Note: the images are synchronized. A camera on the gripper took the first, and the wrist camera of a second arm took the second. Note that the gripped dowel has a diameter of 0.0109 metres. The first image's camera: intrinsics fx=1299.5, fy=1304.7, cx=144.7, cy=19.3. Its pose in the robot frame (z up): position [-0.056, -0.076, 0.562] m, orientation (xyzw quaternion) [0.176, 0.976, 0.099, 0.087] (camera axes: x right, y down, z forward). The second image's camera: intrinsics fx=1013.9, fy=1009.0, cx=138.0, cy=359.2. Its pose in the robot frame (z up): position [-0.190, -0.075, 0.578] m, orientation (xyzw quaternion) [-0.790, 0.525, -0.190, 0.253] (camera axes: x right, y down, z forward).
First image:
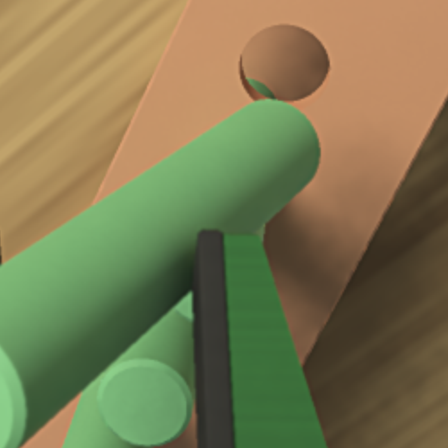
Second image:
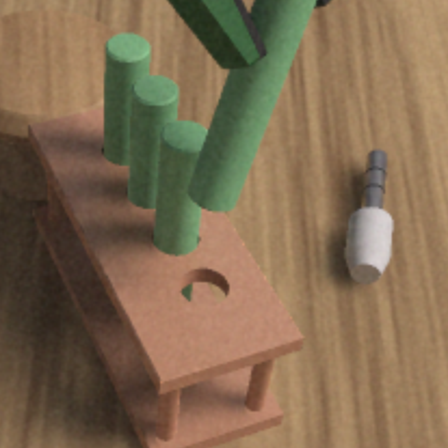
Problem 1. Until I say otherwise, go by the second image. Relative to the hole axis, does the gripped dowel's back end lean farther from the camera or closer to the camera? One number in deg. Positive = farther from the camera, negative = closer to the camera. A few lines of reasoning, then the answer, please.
If it were straight, the gripped dowel would be seen about 46° from end-on
It's seen about 60° from end-on
Its back end leans 60 - 46 = 14° farther from the camera, so its leading end points closer to the camera
Final answer: 14
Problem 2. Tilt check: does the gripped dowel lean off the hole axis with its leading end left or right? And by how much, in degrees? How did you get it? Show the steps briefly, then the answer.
Leading end at (210, 199)
30 mm back along its center line: (257, 73)
If it were straight, that would be at (225, 85)
The difference has a component of 31.2 px right
At about 5.2 px/mm, that's 31.2 / 5.2 = 6.0 mm
Its back end leans asin(6.0 / 30) = 12° that way, so its leading end points left
Final answer: 12° left
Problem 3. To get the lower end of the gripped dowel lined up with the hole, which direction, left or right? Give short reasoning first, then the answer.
Leading end at (210, 199), hole at (204, 286)
Gap along the axis ≈ 27.4 mm
Pushed straight in, it lands at (200, 283)
Its miss has a component of 4.6 px left
Scale that way ≈ 4.25 px/mm
Offset = 4.6 / 4.25 = 1.1 mm
Final answer: right
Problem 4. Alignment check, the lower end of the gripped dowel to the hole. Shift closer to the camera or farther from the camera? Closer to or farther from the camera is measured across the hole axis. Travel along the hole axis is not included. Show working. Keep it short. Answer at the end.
The second image: leading end at (210, 199), hole at (204, 286)
The first image: leading end at (274, 146), hole at (284, 68)
Let g be the gap along the axis, d the offset away from the second image's camera, and s the offset to the right in the second image
s ≈ -1.1 mm
In the second image it looks 18.9 mm out along the axis: 0.66 g + 0.75 d = 18.9
In the first image it looks 0.0 mm across the axis (right is positive): -0.75 d - 0.66 s = 0.0
Solving: g = 27.5 mm, d = 1.0 mm
Final answer: closer
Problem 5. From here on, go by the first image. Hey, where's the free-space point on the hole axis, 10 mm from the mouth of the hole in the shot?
(281, 90)
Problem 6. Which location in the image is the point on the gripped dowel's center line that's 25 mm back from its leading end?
(184, 216)
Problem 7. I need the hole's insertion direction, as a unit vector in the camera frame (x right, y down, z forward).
[0.14, -0.22, 0.97]
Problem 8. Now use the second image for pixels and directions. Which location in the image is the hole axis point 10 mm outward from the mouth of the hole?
(208, 258)
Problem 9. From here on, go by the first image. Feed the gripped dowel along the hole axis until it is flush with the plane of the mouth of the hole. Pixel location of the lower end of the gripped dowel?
(282, 79)
